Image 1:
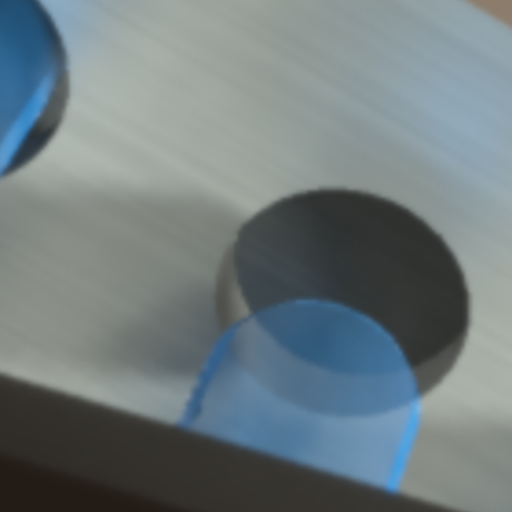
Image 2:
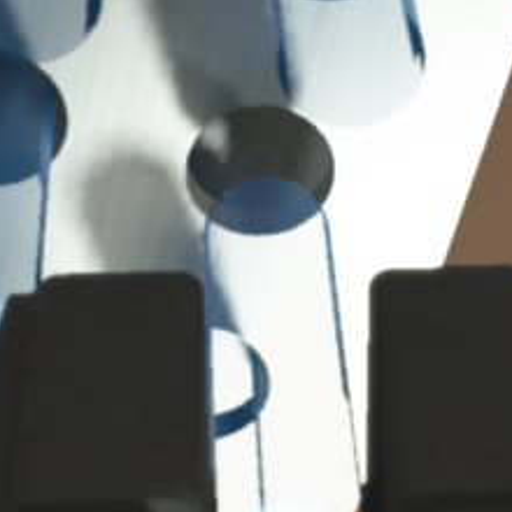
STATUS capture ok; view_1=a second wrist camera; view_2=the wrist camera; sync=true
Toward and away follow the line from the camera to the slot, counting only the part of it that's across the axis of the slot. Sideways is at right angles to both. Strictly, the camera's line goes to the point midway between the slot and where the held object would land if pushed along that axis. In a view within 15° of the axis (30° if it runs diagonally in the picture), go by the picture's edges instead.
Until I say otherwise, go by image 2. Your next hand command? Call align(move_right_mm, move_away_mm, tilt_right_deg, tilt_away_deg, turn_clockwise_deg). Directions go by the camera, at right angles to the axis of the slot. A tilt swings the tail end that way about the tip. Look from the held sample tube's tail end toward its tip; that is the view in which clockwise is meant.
align(-0.1, -0.2, 0, 0, 0)
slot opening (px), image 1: [342, 304]
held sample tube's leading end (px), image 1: [314, 388]
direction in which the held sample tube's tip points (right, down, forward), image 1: [0.03, -0.31, 0.95]
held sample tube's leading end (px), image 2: [266, 227]
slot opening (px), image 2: [260, 172]
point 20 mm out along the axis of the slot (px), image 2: [273, 340]
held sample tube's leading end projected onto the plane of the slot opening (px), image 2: [262, 175]
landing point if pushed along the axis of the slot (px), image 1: [348, 303]
